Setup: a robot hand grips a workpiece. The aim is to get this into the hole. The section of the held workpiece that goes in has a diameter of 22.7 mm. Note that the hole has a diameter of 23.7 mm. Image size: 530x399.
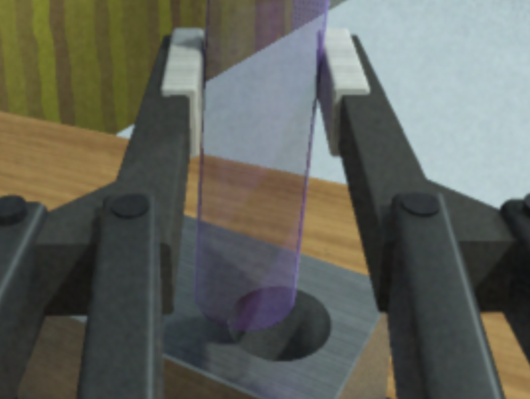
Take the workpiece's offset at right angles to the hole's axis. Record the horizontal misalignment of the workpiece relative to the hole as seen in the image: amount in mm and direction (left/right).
8.2 mm left
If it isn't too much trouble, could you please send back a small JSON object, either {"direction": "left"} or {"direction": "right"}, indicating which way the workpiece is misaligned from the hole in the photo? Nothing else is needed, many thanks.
{"direction": "left"}
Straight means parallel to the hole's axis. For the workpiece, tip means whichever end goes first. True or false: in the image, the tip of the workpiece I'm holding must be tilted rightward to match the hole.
True
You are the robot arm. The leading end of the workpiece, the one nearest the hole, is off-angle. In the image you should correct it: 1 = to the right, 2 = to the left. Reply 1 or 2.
1
